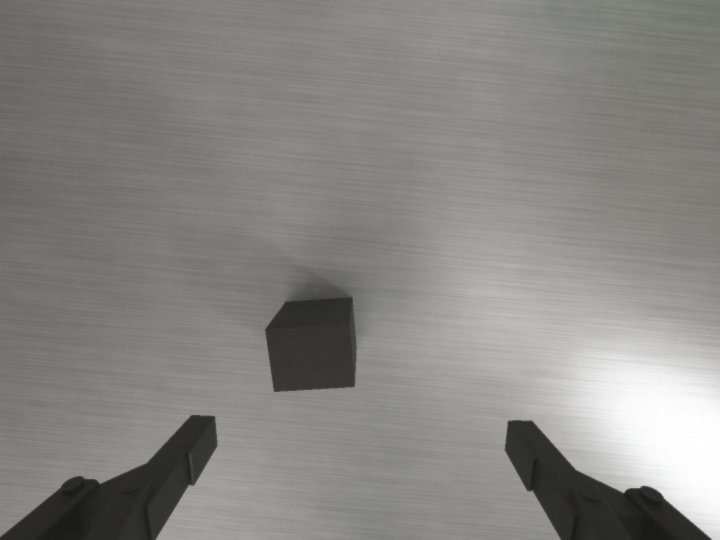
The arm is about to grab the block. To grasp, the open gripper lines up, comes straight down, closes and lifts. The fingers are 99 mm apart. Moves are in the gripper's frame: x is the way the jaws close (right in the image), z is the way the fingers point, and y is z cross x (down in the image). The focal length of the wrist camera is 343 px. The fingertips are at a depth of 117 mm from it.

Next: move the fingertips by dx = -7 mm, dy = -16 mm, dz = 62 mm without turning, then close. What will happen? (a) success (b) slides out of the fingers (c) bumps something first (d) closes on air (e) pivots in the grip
a

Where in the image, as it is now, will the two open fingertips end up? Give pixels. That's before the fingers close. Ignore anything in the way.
(251, 320) and (445, 323)

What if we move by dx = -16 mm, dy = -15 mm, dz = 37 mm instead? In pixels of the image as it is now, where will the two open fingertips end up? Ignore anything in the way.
(213, 342) and (438, 345)

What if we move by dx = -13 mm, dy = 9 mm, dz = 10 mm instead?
(194, 434) and (458, 438)

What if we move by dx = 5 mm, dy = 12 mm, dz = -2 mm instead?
(230, 466) and (518, 471)

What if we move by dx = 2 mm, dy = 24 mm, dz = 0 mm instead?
(227, 489) and (504, 494)

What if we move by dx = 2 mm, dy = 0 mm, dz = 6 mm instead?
(230, 419) and (506, 423)

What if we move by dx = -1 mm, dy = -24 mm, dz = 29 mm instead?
(238, 332) and (479, 336)

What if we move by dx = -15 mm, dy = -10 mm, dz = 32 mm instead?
(211, 359) and (442, 362)

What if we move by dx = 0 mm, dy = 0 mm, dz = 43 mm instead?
(255, 368) and (468, 371)
